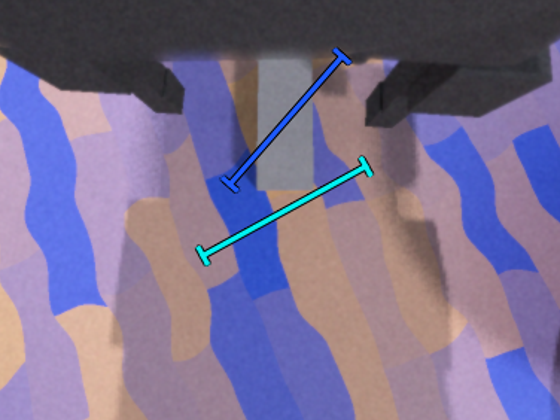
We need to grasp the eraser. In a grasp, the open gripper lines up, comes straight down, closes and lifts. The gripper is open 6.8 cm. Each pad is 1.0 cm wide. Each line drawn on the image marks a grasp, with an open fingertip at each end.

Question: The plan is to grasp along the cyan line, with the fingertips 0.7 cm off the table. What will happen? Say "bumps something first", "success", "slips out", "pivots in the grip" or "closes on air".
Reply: slips out
